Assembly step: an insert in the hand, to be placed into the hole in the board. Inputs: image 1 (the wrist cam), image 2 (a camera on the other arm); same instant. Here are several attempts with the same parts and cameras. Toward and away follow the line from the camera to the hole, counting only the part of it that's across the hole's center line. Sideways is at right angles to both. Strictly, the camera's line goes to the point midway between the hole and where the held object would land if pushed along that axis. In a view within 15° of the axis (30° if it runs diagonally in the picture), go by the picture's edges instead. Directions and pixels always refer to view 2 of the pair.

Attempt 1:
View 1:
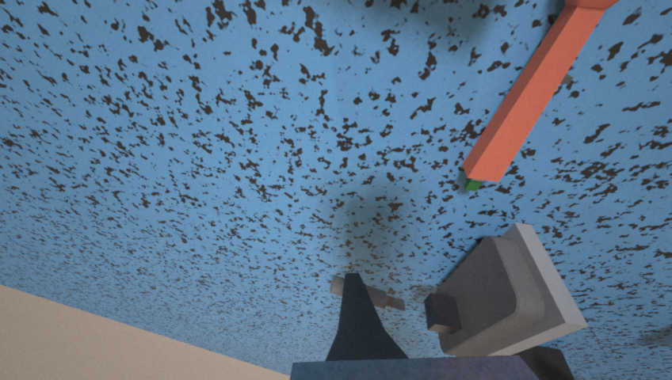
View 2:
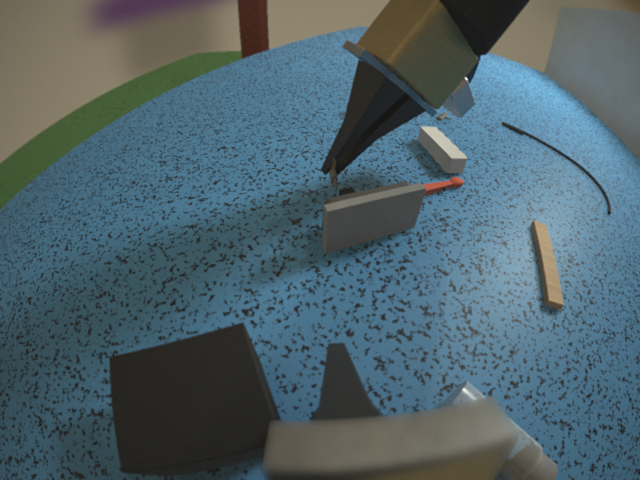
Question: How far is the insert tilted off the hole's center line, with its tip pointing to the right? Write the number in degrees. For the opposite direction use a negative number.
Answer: -13.0
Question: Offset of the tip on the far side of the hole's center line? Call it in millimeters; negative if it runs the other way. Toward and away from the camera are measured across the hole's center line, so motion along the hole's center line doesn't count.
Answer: +0.2
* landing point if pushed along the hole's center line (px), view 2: (343, 197)
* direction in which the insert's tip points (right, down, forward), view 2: [0.09, 0.71, -0.70]
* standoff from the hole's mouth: 11.2 mm

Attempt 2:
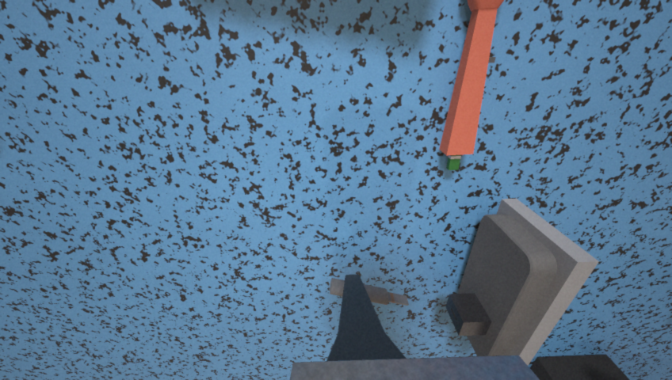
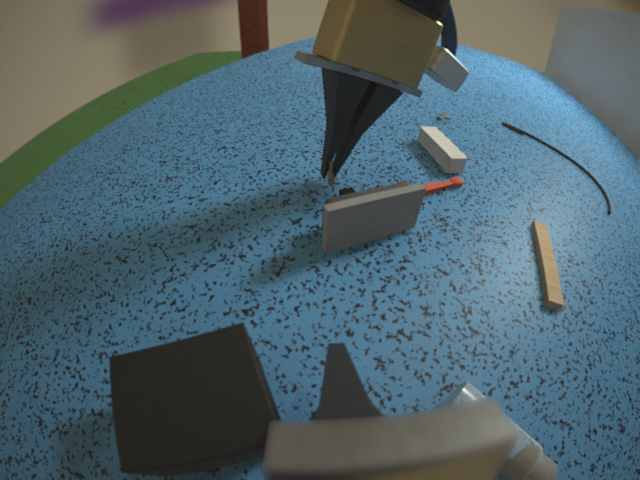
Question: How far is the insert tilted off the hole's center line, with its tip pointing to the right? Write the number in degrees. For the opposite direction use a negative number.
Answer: -12.3
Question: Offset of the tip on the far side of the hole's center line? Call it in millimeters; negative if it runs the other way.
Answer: +6.4
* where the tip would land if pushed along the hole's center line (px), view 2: (344, 204)
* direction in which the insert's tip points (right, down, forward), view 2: [0.09, 0.69, -0.72]
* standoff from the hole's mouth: 18.7 mm

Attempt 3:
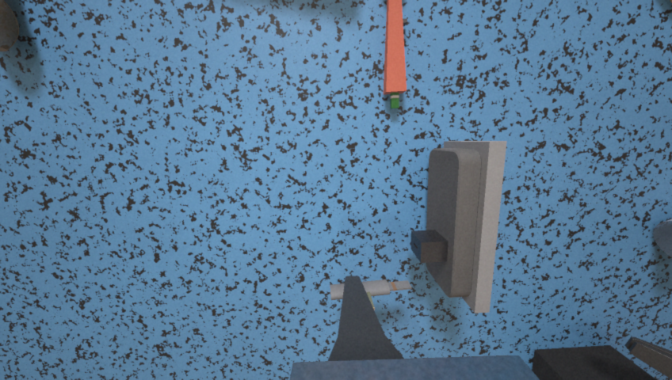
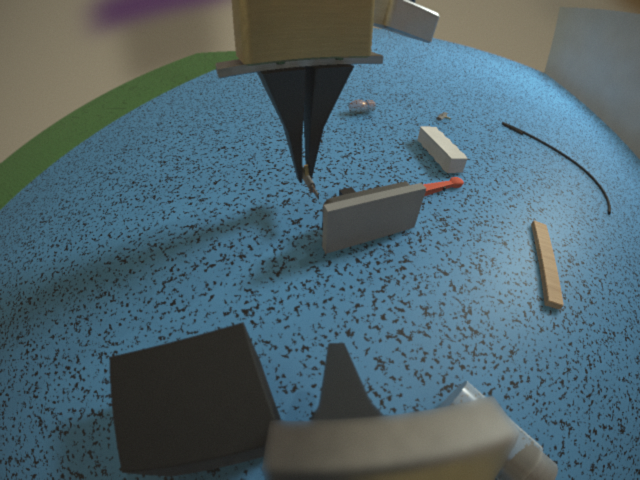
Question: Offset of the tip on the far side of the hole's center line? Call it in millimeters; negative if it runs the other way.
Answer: -10.8
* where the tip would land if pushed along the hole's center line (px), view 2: (319, 199)
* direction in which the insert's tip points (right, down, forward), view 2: [0.38, 0.70, -0.60]
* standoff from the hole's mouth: 3.1 mm

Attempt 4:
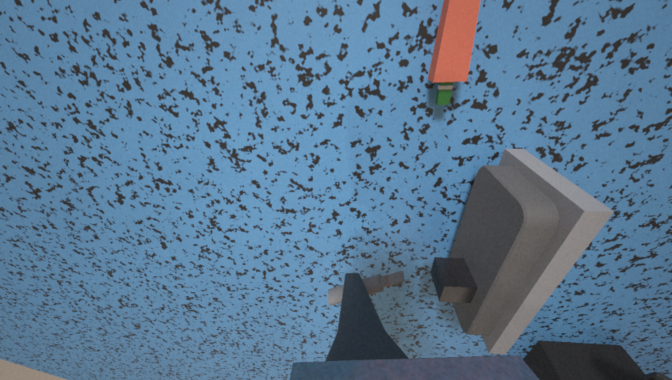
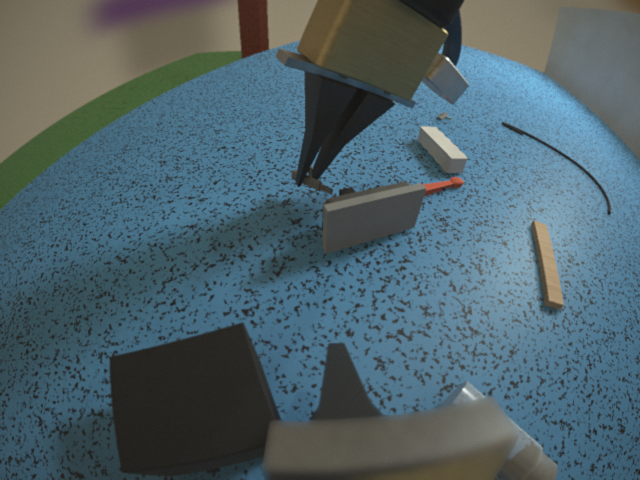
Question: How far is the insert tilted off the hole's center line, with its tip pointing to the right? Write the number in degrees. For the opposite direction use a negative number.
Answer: +26.4
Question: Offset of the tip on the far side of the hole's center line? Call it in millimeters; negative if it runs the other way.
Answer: +1.2
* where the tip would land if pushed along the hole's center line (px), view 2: (339, 201)
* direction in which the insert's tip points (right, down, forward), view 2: [0.79, 0.44, -0.43]
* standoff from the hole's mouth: 11.9 mm

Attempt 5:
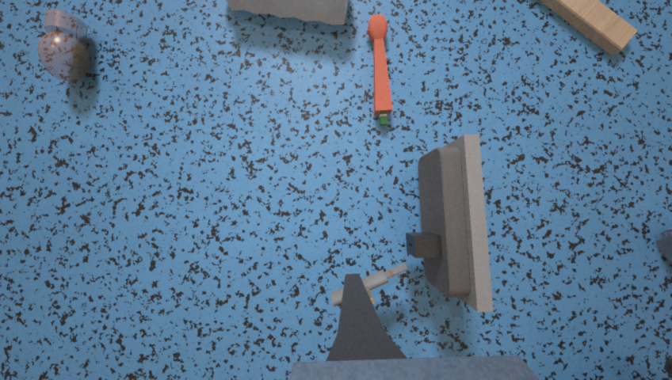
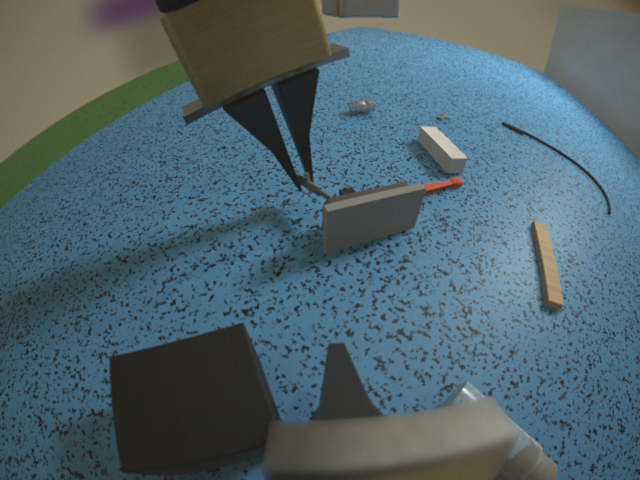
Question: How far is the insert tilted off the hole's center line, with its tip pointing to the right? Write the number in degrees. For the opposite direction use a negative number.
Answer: +19.2
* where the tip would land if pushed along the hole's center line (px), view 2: (331, 200)
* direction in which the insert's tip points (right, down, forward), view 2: [0.68, 0.52, -0.51]
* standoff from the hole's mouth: 2.3 mm
